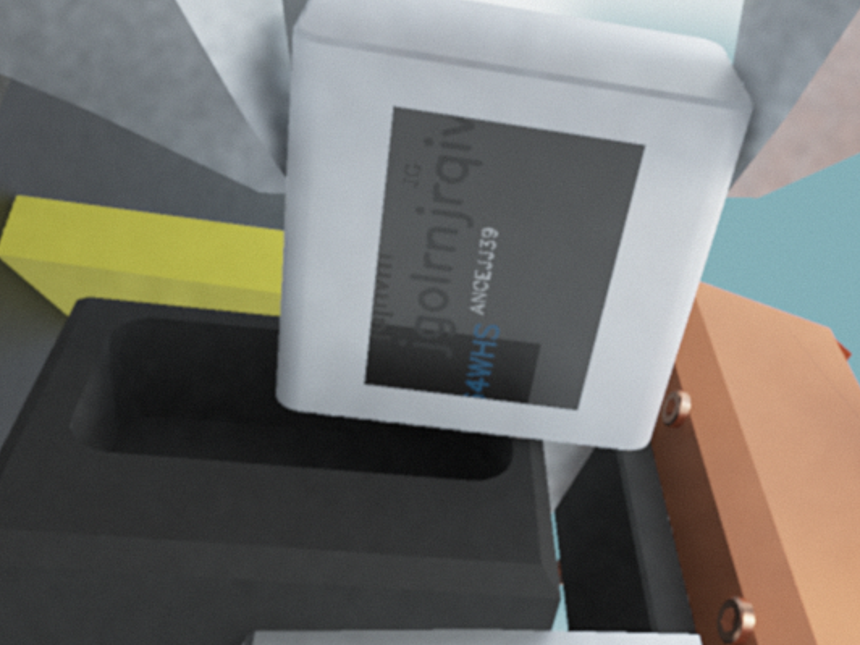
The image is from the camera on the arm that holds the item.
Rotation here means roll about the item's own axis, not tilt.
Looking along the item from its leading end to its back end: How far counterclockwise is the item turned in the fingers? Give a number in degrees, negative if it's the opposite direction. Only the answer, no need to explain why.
0
